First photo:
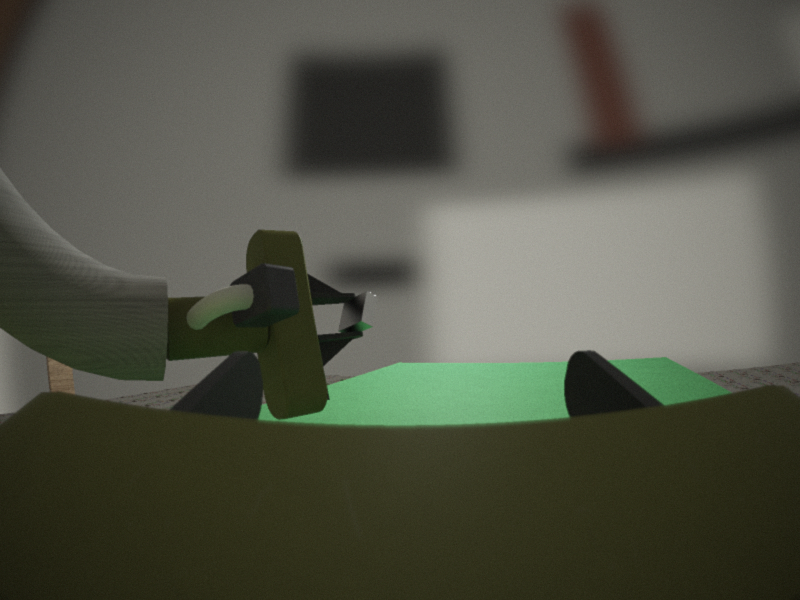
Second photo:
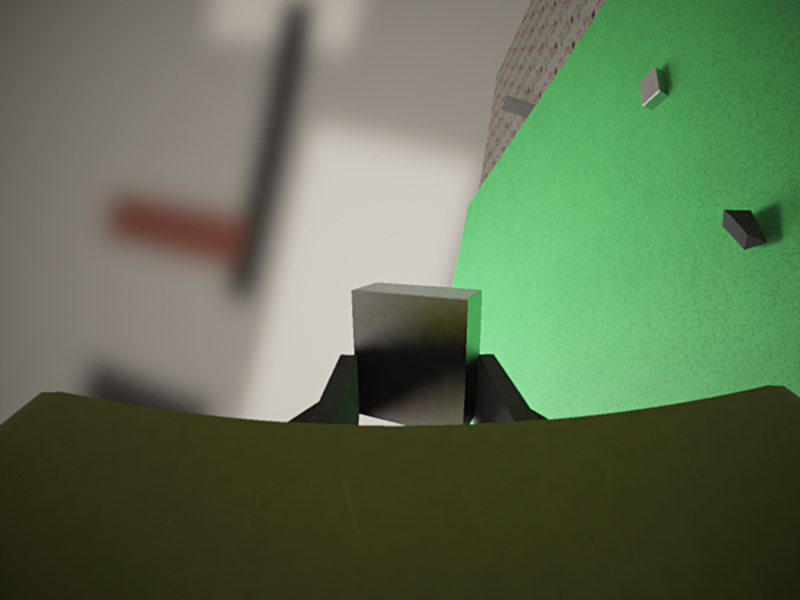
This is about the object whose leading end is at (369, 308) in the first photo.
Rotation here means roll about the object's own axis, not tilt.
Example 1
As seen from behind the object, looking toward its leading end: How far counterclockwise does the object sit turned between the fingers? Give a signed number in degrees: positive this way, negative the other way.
26.1

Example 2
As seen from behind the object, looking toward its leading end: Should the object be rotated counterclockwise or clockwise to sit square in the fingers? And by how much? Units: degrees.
26.1° clockwise

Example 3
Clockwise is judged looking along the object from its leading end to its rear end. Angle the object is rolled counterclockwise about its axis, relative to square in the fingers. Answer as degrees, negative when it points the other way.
-26.1

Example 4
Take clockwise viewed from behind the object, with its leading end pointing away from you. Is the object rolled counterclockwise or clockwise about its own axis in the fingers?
counterclockwise

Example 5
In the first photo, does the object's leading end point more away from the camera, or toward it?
toward
